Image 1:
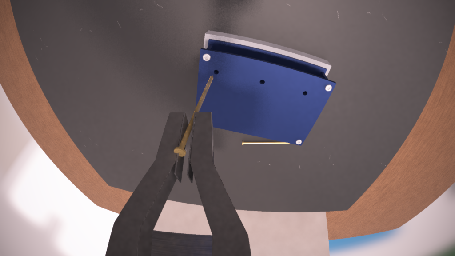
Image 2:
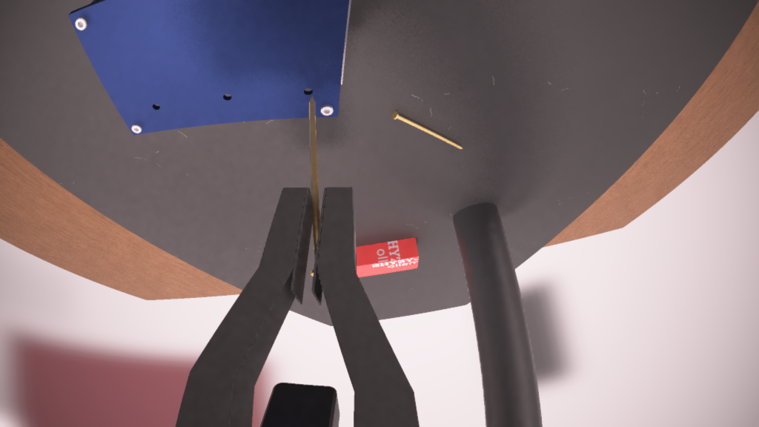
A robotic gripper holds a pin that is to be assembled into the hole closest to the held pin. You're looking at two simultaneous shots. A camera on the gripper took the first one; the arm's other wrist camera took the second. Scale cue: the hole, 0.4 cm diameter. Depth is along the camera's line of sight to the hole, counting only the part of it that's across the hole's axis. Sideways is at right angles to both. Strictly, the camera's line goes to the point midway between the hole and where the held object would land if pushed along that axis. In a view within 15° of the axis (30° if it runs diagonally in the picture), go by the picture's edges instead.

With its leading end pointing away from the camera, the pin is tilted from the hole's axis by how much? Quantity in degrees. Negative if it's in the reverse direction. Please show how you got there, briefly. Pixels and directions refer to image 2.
If it were straight, the pin would be seen about 43° from end-on
It's seen about 43° from end-on
Its tail end leans 43 - 43 = 0°
=> 0

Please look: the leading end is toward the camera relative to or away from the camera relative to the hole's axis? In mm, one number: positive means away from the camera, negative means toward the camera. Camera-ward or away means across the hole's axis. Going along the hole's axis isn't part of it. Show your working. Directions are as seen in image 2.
Image 2: leading end at (312, 96), hole at (308, 91)
Image 1: leading end at (212, 75), hole at (216, 72)
Let g be the gap along the axis, d the offset away from image 2's camera, and s the offset to the right in image 2
s ≈ 1.7 mm
In image 2 it looks 2.1 mm out along the axis: 0.67 g + 0.75 d - 0.01 s = 2.1
In image 1 it looks 3.5 mm out along the axis: 0.47 g - 0.86 d + 0.21 s = 3.5
Solving: g = 4.5 mm, d = -1.2 mm
=> -1.2

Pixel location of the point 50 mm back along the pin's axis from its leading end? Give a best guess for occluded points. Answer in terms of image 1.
(194, 116)

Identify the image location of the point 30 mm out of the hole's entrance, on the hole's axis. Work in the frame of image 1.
(207, 92)

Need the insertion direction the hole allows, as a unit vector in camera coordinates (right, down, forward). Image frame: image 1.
[0.14, -0.67, 0.73]

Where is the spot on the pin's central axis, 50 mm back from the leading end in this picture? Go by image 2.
(315, 199)

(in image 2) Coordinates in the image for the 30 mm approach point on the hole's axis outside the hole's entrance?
(308, 144)

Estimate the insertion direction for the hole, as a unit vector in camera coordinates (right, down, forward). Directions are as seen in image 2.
[-0.14, -0.90, 0.42]

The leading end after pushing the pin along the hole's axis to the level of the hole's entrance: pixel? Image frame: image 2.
(312, 89)

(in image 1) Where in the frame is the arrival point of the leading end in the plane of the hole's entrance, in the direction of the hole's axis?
(213, 72)
